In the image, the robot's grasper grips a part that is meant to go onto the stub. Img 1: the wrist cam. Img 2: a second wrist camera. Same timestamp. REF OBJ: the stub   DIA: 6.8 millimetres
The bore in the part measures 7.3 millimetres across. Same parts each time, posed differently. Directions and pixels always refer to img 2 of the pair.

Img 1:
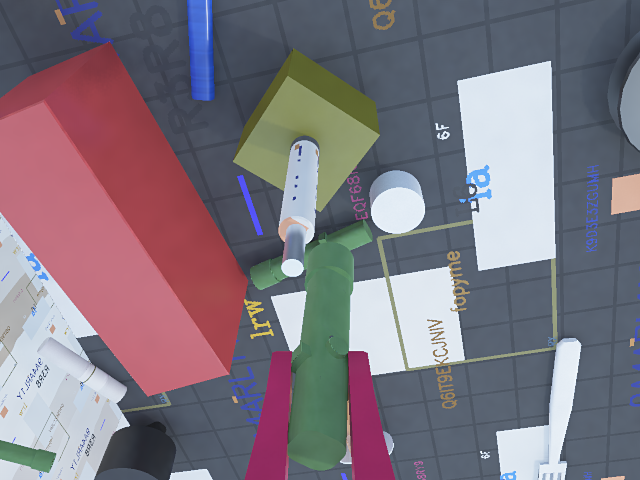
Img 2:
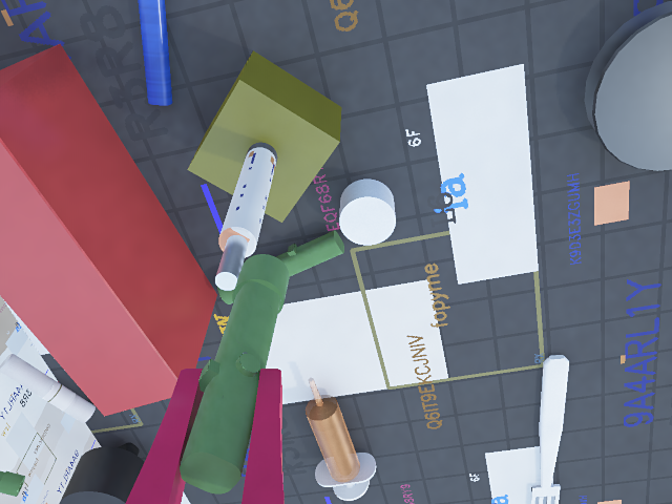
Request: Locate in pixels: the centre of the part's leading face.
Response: [265, 274]
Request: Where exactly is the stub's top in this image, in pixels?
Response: [226, 281]
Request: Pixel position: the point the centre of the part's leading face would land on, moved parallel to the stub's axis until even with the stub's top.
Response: [266, 270]

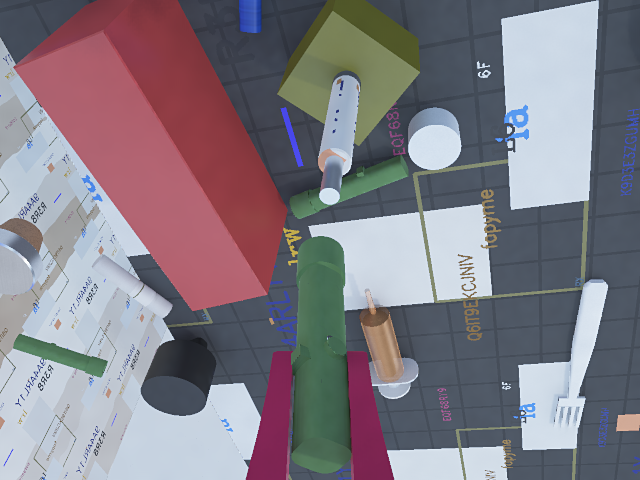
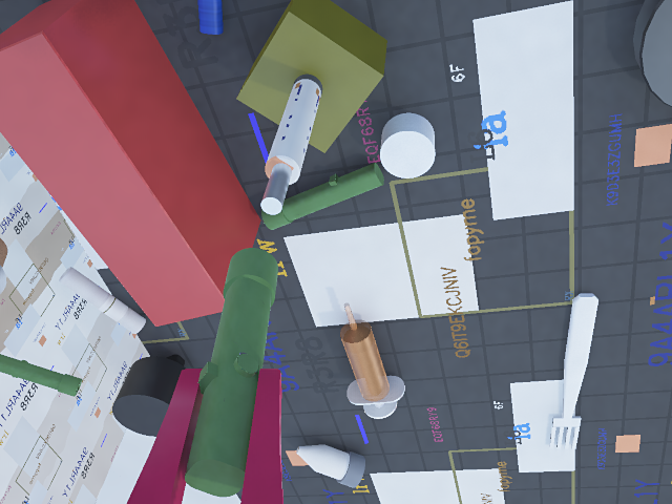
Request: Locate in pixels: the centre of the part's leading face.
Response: [254, 267]
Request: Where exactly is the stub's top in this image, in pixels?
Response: [271, 206]
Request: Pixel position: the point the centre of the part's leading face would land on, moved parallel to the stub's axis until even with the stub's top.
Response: [271, 209]

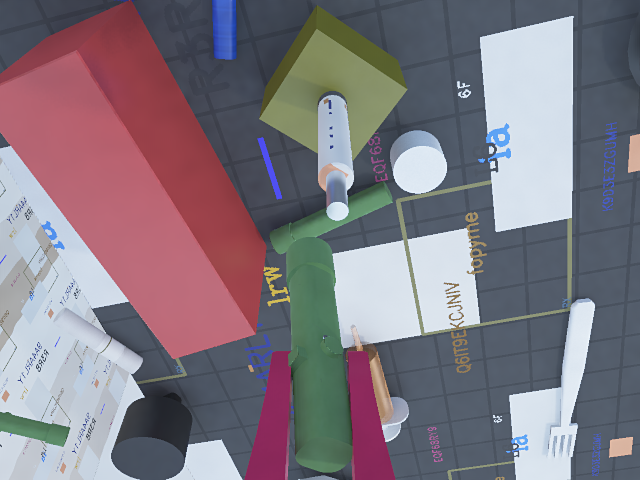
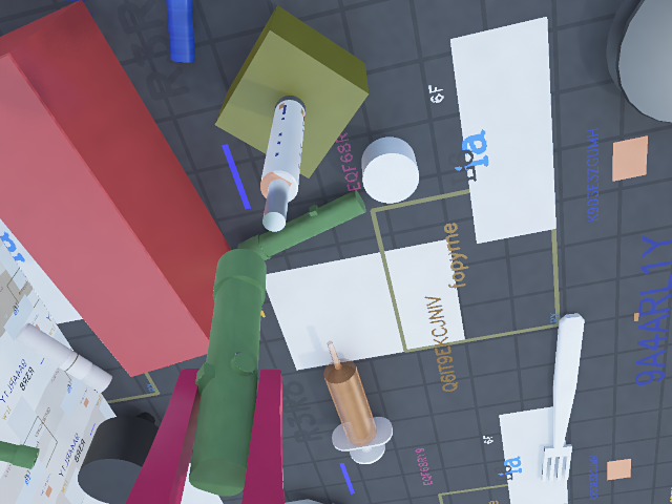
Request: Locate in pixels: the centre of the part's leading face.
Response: [241, 268]
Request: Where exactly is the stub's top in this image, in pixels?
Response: [274, 221]
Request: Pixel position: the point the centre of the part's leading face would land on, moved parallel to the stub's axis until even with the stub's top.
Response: [246, 243]
